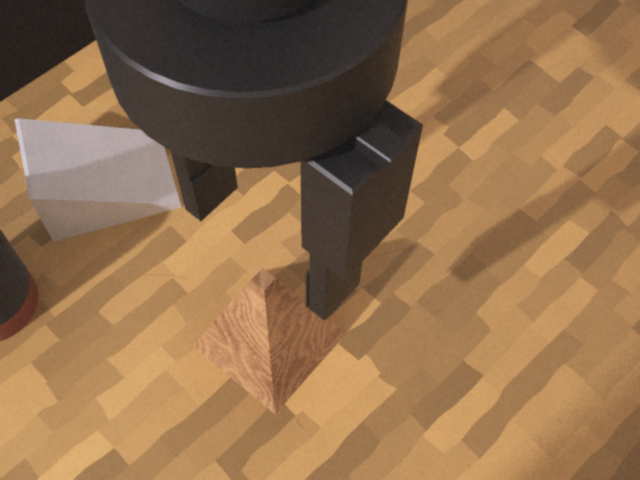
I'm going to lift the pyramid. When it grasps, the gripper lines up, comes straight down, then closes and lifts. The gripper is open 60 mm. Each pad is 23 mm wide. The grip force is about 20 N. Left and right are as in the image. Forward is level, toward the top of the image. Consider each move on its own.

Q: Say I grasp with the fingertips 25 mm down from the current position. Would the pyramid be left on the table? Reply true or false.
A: false

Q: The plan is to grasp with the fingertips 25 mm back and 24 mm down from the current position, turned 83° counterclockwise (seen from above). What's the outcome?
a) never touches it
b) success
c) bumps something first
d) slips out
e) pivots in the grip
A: b

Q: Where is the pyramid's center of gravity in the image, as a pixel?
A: (268, 323)

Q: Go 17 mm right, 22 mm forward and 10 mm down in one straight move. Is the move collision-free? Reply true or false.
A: true

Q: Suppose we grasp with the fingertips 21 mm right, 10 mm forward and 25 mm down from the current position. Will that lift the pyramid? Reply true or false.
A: false

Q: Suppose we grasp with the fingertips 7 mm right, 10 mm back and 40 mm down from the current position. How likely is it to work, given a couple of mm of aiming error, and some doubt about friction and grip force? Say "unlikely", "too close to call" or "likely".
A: likely
